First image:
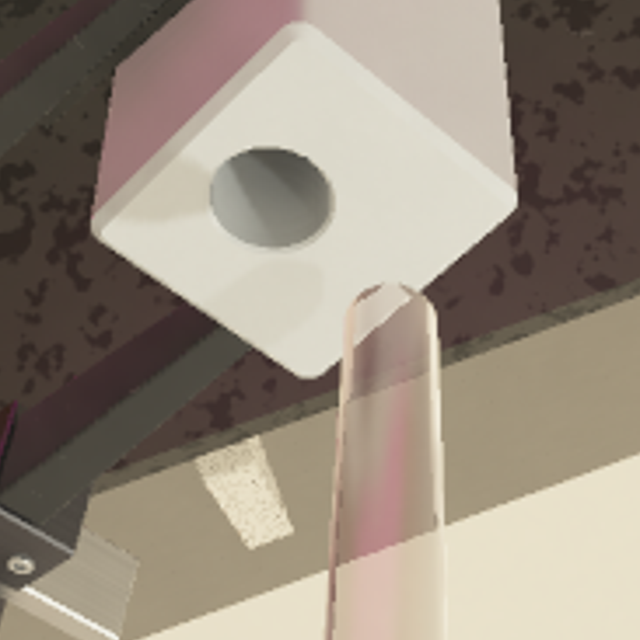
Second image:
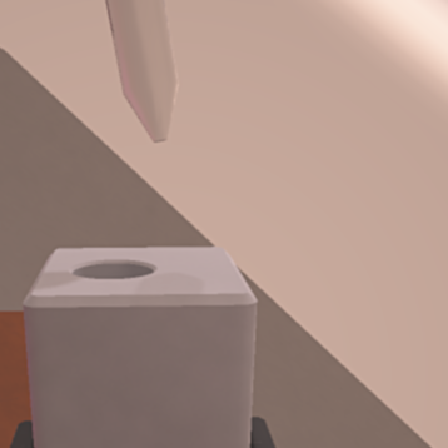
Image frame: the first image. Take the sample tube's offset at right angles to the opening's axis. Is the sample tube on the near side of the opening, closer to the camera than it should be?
Yes
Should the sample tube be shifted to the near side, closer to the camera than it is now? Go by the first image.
No
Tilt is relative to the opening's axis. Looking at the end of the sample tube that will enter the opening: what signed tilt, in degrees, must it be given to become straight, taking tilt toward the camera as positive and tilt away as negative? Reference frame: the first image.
14.2°
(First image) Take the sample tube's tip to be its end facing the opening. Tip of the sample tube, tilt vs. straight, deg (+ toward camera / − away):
-14.2°
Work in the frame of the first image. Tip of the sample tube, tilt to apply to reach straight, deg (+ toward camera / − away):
14.2°
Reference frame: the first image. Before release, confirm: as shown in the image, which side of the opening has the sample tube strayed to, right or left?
Right
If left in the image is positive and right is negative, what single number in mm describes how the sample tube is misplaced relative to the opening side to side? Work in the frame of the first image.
-12.7 mm
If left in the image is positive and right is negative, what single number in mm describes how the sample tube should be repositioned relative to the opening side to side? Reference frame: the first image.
+12.7 mm
